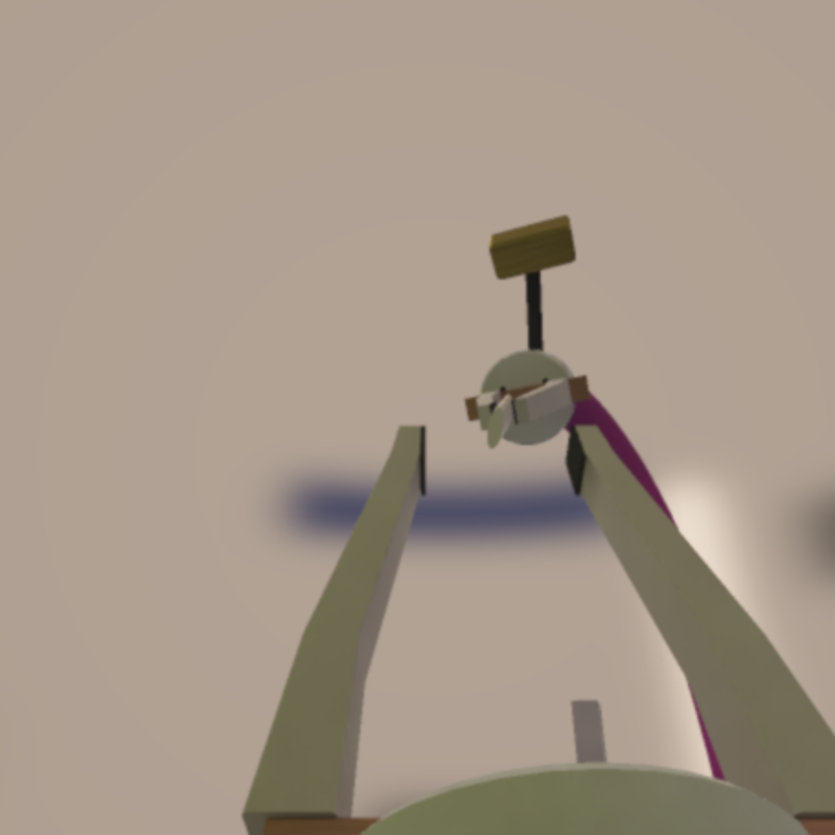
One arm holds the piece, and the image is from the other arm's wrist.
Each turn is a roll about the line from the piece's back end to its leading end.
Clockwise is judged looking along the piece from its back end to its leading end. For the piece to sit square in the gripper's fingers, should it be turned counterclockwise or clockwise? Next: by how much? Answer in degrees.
Clockwise, 22°
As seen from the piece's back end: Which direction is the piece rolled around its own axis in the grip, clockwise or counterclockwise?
Counterclockwise
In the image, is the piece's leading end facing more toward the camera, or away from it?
Toward
